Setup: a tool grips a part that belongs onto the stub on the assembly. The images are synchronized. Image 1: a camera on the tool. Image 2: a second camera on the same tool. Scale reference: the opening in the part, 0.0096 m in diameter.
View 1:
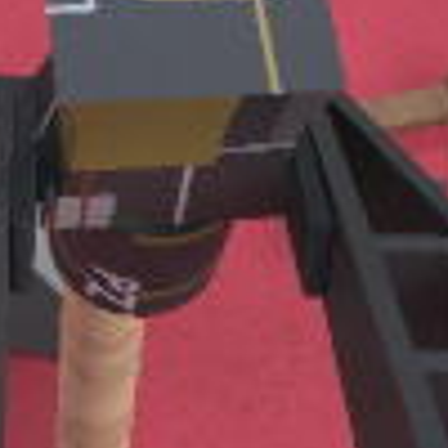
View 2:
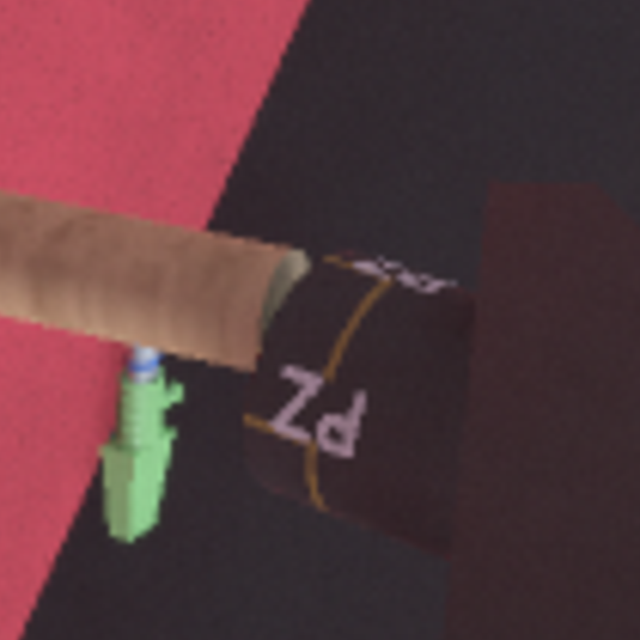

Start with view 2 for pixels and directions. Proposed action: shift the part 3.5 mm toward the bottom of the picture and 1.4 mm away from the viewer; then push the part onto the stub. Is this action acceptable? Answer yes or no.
No. That move goes the wrong way. Tilt the part's rear end 7 deg toward the top of the picture and 5 deg away from the viewer, pivoting on its leading end. Move the part 3.5 mm toward the top of the picture and 1.4 mm away from the viewer. Then guide it straight on.

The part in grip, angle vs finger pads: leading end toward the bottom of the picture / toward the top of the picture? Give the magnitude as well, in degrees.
up, 3 deg
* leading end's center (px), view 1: (134, 233)
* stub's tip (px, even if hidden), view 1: (109, 224)
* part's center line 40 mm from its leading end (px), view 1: (190, 14)
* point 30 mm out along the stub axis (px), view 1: (125, 33)
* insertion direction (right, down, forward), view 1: [-0.01, 0.70, 0.71]
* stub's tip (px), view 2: (284, 312)
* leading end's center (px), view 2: (308, 368)
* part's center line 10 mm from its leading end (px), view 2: (436, 415)
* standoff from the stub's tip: 3.1 mm
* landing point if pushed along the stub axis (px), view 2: (267, 359)
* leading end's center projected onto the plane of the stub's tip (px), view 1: (132, 251)
